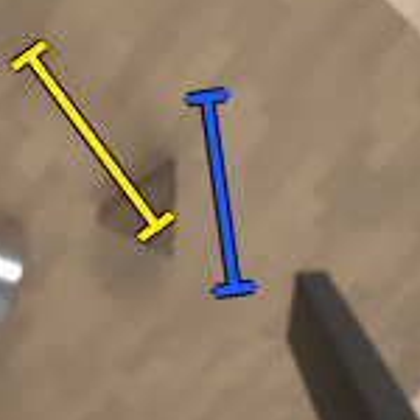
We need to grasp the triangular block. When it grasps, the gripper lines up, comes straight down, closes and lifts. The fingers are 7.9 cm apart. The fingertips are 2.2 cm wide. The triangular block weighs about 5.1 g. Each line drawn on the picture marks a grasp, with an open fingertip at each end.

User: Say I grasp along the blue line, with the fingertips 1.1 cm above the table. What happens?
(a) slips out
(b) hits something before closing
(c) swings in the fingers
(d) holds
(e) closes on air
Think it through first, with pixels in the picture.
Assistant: Open fingertips: (206, 97) and (234, 289)
Way in: clear.
Between the pads: nothing. They close 0.4 cm to the side of it.
Answer: e
